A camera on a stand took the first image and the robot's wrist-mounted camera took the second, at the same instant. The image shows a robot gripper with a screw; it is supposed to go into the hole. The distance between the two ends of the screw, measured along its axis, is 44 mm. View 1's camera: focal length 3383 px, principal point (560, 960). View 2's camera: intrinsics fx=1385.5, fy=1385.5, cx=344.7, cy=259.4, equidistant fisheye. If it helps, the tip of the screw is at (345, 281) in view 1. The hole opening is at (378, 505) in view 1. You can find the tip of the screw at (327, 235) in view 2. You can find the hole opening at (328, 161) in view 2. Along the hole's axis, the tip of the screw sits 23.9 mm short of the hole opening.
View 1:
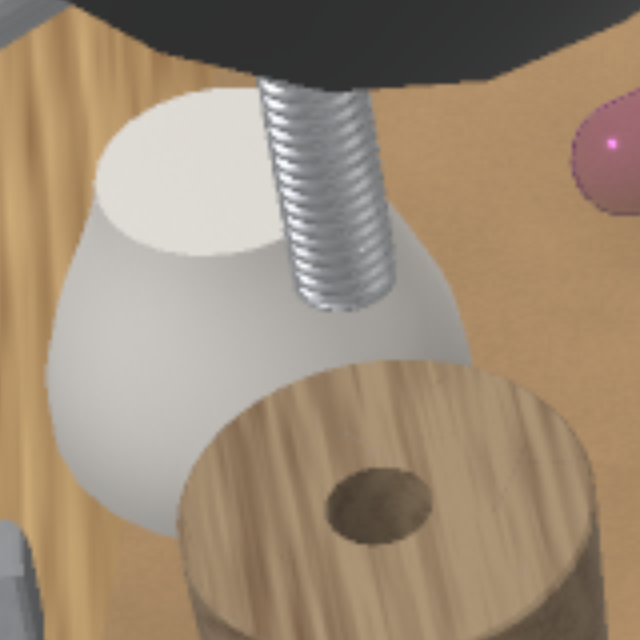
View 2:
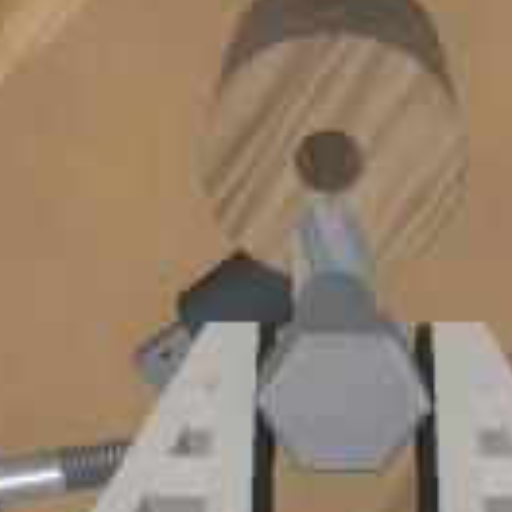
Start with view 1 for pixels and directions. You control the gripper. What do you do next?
Swing the screw's back end 4.9 deg nearer to the camera, pivoting on its tip. Then push it straight in.

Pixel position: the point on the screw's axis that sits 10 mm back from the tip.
(327, 170)

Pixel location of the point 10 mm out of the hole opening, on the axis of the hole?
(364, 415)

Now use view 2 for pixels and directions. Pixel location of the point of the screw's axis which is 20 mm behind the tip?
(333, 300)

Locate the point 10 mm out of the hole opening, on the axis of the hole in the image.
(328, 189)

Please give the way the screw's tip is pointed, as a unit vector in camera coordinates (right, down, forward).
[-0.04, -0.33, 0.94]

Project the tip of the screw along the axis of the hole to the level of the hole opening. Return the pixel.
(329, 162)

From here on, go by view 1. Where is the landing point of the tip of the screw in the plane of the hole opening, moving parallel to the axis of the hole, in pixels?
(380, 506)
